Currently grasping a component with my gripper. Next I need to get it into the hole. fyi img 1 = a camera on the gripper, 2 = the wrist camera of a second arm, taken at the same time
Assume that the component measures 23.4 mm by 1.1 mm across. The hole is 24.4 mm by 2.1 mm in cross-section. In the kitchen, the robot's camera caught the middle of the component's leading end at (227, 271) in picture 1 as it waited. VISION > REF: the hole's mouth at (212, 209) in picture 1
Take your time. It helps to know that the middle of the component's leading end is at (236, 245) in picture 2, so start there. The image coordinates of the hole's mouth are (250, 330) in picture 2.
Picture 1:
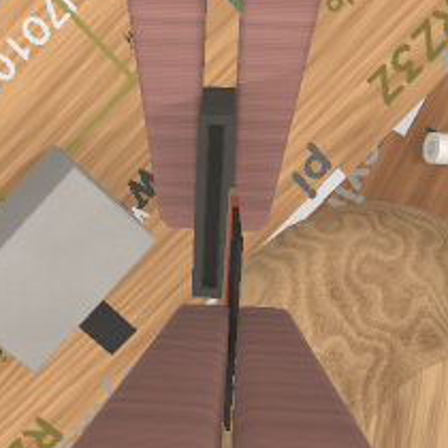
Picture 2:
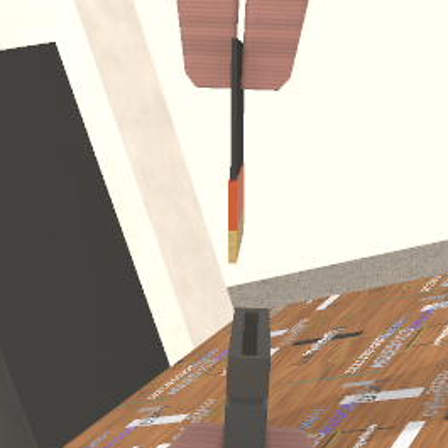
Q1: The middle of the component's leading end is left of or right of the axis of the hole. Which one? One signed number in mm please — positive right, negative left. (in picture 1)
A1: 2.7

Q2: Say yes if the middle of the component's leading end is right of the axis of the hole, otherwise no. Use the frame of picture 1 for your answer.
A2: yes

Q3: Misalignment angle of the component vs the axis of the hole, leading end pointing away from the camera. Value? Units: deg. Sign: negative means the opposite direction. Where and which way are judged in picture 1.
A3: 2

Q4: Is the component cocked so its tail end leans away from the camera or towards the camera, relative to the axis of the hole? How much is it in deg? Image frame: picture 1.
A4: towards, 2°

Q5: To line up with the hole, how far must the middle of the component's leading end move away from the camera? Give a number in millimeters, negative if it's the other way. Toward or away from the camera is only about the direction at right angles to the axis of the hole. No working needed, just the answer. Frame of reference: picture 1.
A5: -5.7

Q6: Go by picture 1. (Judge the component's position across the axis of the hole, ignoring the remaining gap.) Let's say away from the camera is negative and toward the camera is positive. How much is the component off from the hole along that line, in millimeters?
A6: -5.7 mm

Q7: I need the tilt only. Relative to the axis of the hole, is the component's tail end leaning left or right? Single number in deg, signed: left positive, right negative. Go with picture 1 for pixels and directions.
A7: -2

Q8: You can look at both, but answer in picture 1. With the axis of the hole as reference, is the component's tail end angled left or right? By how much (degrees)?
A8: right, 2°
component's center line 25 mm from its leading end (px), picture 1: (233, 336)
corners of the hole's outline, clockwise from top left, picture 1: (209, 125), (223, 126), (216, 288), (202, 287)
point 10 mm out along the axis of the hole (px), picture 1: (210, 230)
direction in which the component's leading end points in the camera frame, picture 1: [0.02, -0.33, 0.95]
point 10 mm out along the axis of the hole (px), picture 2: (254, 256)
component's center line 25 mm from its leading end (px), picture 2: (238, 48)
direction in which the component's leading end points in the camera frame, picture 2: [0.01, 0.93, 0.36]
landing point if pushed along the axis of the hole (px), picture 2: (232, 319)
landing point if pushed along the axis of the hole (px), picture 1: (228, 247)
